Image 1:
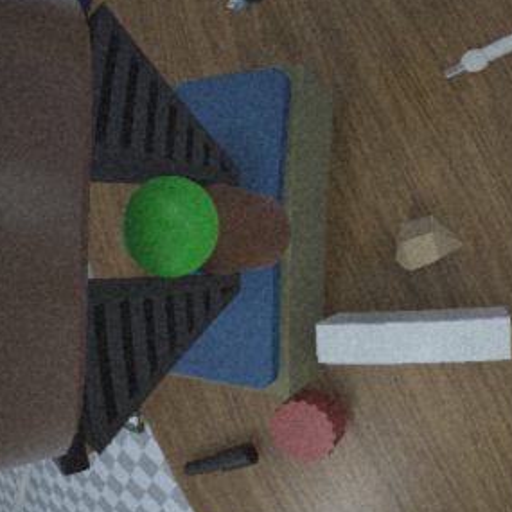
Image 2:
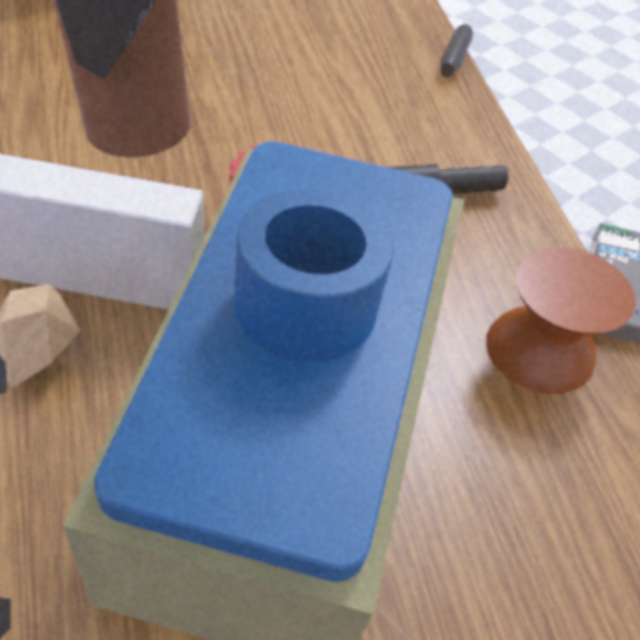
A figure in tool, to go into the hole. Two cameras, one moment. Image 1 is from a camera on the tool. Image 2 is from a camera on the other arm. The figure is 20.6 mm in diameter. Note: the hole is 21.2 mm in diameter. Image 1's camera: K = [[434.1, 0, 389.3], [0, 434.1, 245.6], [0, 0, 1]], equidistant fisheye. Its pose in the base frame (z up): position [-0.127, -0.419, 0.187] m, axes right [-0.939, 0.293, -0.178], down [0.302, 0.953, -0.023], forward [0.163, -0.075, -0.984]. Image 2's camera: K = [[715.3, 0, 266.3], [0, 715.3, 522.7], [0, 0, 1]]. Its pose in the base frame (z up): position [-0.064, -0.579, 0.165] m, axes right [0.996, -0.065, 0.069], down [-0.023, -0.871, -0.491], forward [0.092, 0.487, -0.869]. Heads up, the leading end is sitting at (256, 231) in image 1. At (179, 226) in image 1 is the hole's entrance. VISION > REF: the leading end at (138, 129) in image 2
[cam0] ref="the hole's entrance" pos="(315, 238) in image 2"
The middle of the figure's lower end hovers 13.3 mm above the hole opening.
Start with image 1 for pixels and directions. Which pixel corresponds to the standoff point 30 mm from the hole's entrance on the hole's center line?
(118, 219)

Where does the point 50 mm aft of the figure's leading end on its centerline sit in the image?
(154, 225)

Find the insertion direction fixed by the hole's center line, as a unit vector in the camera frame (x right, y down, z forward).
[0.18, 0.02, 0.98]

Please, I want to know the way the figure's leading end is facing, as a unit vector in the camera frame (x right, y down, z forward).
[0.07, -0.01, 1.00]

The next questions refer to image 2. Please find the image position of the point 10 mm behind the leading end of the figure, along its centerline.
(129, 74)

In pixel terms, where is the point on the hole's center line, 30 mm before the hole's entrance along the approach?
(338, 91)

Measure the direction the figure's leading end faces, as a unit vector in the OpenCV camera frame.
[0.03, 0.54, 0.84]

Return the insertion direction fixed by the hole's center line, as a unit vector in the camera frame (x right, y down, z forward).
[-0.07, 0.49, 0.87]

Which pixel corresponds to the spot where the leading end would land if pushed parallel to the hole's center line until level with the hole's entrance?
(144, 190)

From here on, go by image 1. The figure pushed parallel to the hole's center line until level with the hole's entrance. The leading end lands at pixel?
(276, 234)

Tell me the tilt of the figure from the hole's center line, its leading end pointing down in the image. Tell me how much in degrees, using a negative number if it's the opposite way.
-1.1

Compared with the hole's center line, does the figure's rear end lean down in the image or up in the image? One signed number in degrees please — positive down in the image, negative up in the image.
1.1

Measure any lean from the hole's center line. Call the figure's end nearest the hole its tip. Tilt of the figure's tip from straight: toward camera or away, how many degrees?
Away, 6.5°

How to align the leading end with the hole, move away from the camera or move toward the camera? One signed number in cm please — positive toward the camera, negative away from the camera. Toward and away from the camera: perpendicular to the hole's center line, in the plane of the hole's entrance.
-3.81

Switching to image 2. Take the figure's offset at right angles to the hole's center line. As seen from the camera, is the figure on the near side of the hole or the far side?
far

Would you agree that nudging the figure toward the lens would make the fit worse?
No
